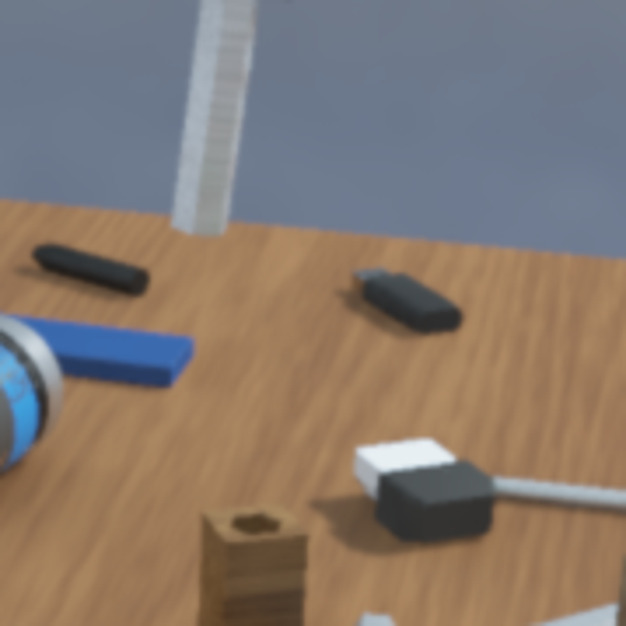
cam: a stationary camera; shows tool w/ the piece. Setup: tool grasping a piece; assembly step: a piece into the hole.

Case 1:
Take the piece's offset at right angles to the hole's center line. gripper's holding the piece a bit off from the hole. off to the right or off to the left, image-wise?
to the left
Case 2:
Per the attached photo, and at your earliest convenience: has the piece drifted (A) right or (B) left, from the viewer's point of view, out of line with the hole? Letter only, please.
B
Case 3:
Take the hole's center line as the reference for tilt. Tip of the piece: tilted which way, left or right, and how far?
6° to the left
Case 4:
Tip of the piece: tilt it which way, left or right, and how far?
6° to the right
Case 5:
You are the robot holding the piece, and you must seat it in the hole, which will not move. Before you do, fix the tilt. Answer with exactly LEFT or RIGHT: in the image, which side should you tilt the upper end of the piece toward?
LEFT
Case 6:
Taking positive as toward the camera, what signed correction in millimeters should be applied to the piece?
-5 mm
